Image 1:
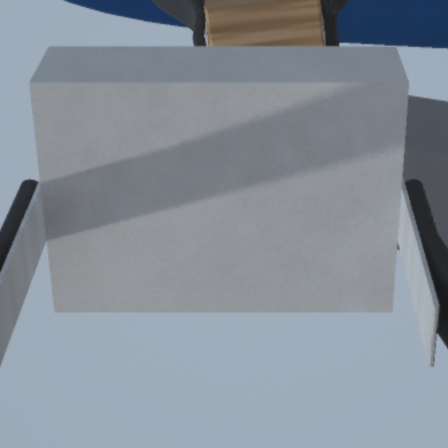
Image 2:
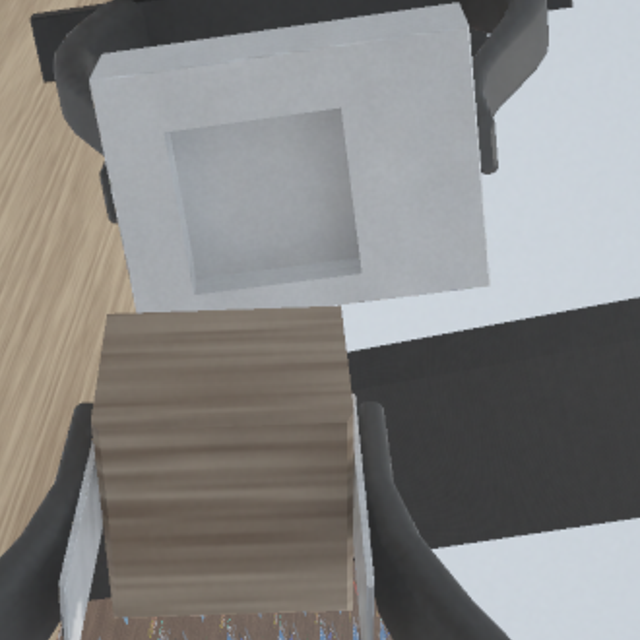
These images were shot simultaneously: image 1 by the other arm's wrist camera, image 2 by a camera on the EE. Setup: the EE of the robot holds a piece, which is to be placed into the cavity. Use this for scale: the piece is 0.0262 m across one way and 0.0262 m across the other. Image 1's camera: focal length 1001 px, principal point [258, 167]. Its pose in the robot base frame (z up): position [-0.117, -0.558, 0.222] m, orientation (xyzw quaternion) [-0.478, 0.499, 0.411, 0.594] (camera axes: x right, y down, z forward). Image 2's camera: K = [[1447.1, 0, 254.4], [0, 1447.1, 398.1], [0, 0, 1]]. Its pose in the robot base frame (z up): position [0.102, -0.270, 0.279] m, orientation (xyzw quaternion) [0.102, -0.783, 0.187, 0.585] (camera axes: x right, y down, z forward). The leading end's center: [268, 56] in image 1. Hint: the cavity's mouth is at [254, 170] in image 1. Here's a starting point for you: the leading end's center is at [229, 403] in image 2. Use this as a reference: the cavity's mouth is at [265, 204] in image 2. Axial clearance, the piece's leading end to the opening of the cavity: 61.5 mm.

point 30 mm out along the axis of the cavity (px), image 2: [259, 280]
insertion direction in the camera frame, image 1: [0.00, 0.45, -0.89]
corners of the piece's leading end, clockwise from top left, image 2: [114, 316], [334, 308], [335, 484], [132, 491]
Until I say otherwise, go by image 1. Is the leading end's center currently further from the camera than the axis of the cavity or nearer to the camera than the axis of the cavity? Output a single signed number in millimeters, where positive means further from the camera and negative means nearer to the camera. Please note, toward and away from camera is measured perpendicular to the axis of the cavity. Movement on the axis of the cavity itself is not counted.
+2
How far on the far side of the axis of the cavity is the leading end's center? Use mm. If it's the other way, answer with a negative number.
+2
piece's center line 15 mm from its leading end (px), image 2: [228, 480]
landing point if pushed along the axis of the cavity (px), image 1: [271, 181]
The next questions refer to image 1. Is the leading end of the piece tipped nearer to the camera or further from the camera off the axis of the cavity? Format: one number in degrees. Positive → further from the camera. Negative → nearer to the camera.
-6
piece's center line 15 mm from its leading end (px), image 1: [266, 41]
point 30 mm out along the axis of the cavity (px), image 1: [254, 102]
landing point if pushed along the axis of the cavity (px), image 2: [247, 219]
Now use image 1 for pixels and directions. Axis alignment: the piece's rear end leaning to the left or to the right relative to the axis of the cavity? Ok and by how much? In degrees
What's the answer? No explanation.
1° left
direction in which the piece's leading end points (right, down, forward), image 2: [-0.01, -0.55, 0.84]
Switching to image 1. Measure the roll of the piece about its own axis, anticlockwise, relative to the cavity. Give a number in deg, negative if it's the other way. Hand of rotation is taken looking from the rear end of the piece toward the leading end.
-7
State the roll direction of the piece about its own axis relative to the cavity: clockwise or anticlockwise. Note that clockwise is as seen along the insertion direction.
clockwise
